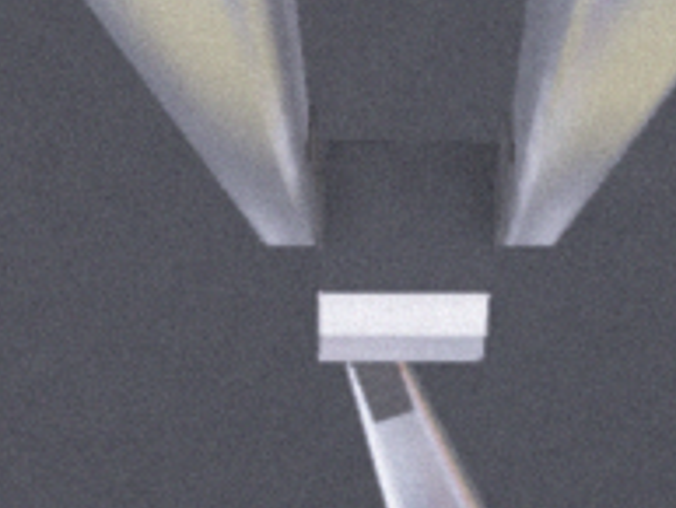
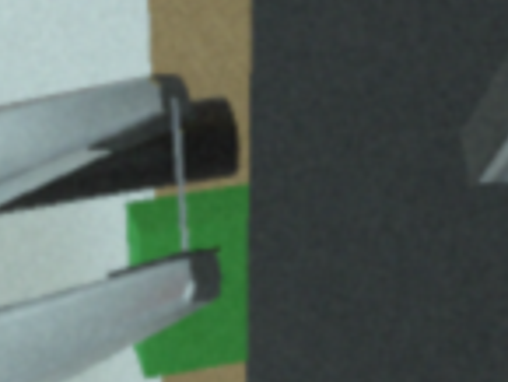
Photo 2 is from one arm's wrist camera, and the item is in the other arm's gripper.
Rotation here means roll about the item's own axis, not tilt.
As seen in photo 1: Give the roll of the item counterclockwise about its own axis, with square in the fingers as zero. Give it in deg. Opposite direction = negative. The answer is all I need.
6
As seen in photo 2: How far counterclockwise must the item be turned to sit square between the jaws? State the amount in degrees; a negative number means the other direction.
6
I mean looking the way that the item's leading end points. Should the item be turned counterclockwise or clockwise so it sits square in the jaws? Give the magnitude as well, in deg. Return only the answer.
clockwise, 6°
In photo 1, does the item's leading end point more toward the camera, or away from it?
away
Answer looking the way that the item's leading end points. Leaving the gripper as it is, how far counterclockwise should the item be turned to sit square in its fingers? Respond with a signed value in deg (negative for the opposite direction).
-6
